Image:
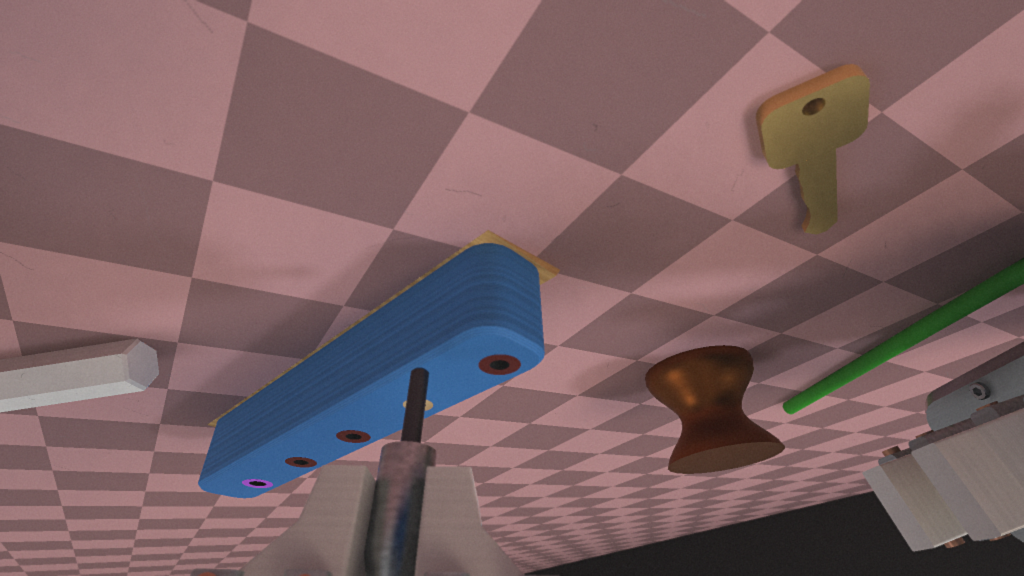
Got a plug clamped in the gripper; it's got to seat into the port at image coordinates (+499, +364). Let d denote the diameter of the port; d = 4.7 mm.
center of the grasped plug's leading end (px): (420, 370)
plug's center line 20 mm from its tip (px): (408, 461)
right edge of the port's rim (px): (509, 365)
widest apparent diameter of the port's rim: 20 px
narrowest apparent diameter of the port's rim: 10 px
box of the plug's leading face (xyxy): [414, 367, 426, 373]
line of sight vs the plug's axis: 62°
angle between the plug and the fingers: 2°
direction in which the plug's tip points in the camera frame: [0.02, -0.79, 0.61]
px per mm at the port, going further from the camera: 2.1
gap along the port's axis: 4 mm
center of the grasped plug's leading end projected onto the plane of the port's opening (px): (421, 354)
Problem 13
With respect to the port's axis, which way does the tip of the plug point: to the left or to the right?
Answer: right
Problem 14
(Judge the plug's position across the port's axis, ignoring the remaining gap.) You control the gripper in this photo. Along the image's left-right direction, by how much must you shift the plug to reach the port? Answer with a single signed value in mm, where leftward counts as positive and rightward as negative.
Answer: -18 mm
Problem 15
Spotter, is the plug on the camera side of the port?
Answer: Yes
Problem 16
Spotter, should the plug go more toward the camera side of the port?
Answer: No
